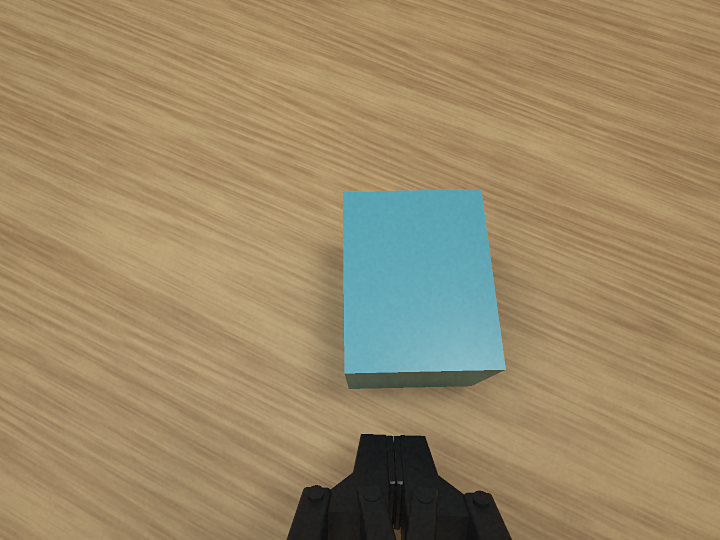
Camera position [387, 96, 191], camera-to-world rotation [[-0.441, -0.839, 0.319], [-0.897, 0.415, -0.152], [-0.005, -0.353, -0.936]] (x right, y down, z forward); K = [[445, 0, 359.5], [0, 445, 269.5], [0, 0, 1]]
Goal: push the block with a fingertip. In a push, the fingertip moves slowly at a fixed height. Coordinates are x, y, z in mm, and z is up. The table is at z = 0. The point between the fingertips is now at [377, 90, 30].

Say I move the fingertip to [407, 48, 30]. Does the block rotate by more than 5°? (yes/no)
yes

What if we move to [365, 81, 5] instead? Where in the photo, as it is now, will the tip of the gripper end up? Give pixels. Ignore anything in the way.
[423, 474]

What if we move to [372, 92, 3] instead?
[389, 470]

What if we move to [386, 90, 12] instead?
[378, 432]
